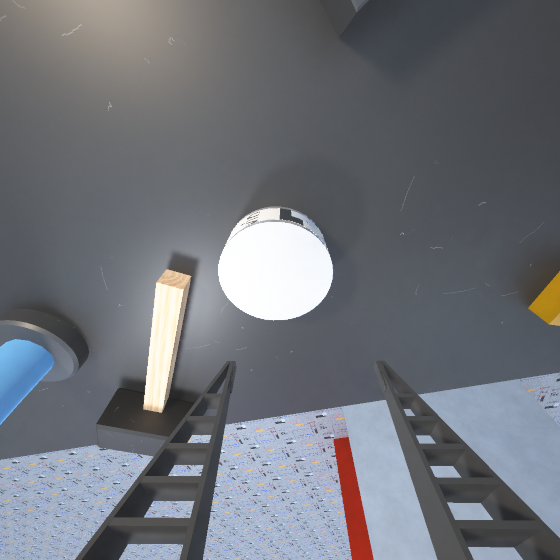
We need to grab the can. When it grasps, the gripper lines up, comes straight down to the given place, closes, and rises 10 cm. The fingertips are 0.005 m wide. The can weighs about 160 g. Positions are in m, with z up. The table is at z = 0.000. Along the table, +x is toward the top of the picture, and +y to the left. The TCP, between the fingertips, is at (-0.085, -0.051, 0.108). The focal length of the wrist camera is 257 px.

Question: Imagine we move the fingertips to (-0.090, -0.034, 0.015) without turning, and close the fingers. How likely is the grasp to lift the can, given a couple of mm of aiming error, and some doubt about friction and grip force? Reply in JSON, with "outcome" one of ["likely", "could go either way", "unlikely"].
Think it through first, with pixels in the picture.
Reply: Open fingertips: (234, 278) and (319, 277)
Their height above the table: 0.015 m
Way in: a finger hits the can at (323, 288).
Answer: {"outcome": "unlikely"}

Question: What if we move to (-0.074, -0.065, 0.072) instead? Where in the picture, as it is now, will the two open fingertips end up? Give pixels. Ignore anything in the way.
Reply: (265, 305) and (382, 304)

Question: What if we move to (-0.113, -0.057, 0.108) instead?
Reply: (250, 396) and (374, 396)
